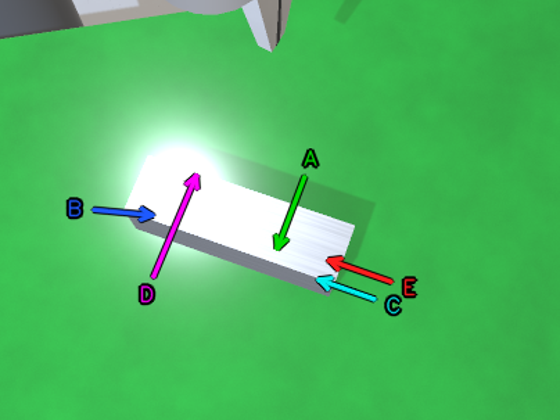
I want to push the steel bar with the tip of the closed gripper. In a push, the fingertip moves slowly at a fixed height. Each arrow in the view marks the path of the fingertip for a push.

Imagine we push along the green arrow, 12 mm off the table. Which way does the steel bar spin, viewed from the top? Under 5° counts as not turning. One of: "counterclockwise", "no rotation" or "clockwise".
clockwise
